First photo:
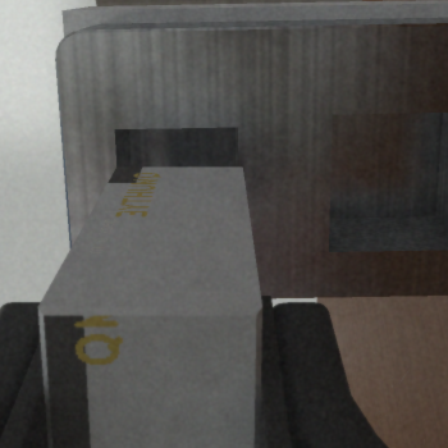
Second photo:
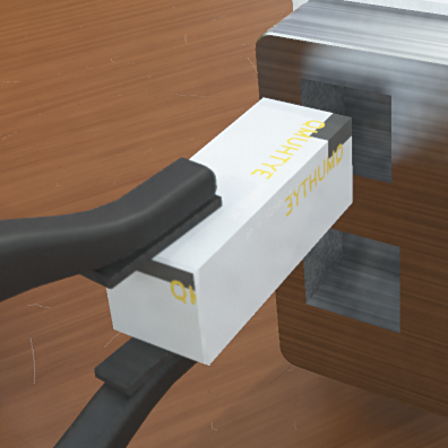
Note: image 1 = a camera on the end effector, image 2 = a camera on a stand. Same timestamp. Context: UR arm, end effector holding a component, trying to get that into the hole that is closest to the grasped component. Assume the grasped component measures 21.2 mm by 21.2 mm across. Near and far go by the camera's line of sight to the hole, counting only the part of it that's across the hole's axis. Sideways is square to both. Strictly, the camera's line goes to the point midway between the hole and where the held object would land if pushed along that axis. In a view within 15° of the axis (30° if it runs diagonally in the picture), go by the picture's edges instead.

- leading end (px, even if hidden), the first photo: (180, 225)
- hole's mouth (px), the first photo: (178, 187)
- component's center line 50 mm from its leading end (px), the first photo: (158, 367)
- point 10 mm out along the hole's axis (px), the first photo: (175, 203)
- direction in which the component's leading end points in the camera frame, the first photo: [0.00, -0.28, 0.96]
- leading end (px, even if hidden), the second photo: (309, 148)
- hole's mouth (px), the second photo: (345, 130)
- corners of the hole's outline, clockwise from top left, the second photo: (299, 78), (391, 95), (391, 183), (304, 163)
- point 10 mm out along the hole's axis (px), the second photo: (325, 151)
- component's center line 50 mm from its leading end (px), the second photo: (178, 276)
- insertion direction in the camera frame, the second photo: [0.50, -0.47, 0.73]
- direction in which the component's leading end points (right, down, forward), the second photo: [0.50, -0.47, 0.73]
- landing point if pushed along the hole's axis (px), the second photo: (328, 130)
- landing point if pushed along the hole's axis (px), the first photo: (183, 210)
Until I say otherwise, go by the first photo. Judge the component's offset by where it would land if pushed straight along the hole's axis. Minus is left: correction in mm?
-1.6 mm
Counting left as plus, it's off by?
-1.6 mm
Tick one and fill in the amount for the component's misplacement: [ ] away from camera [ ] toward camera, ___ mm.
Away from camera, 4.1 mm
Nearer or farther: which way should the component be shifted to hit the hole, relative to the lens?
Nearer
